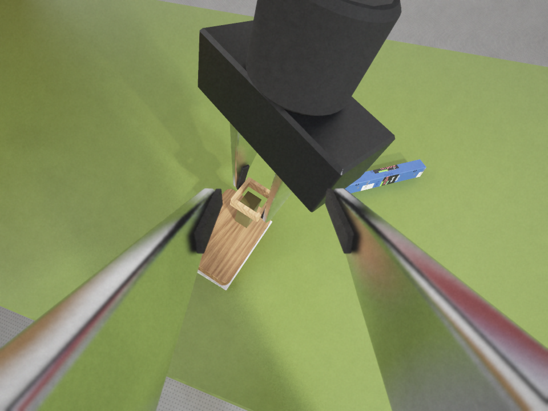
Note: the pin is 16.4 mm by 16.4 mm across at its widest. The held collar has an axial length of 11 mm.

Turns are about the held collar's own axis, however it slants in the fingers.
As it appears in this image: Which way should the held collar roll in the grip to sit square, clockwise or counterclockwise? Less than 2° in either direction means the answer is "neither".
clockwise

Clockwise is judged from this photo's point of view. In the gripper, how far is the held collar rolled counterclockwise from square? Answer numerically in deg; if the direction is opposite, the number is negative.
19

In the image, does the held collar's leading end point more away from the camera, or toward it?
away

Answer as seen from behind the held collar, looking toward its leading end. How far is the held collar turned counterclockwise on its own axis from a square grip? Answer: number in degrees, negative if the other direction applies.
19

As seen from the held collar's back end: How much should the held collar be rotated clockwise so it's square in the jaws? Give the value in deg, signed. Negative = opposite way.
19
